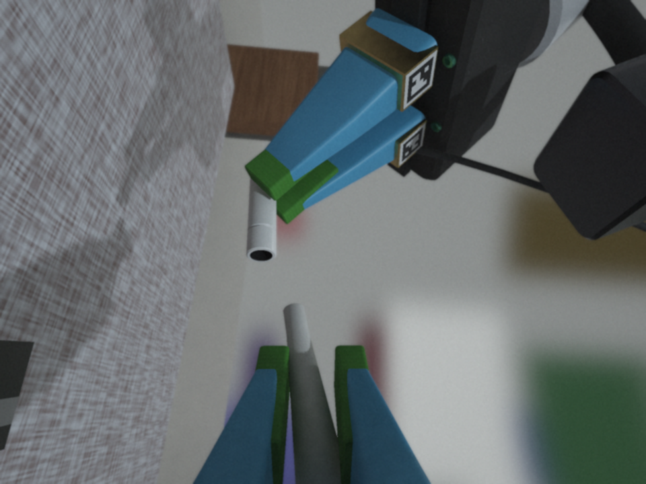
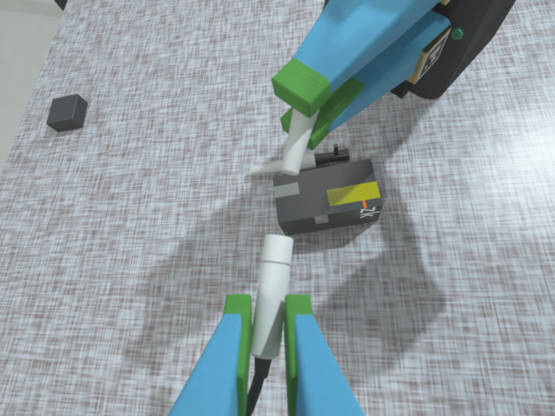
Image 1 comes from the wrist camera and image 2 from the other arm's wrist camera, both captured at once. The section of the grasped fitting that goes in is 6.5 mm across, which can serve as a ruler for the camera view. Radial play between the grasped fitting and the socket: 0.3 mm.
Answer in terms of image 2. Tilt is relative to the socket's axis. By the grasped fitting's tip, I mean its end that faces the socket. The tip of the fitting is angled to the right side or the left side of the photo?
It is angled to the left side.
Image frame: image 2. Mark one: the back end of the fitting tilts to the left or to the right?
right
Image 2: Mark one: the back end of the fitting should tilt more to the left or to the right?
left
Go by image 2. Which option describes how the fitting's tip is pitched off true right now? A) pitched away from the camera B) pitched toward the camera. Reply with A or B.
A
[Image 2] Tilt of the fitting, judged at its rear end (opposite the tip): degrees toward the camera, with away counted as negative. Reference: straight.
8°
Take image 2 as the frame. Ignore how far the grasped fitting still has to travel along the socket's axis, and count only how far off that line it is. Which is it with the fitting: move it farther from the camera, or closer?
Move it farther from the camera, 10.6 mm.
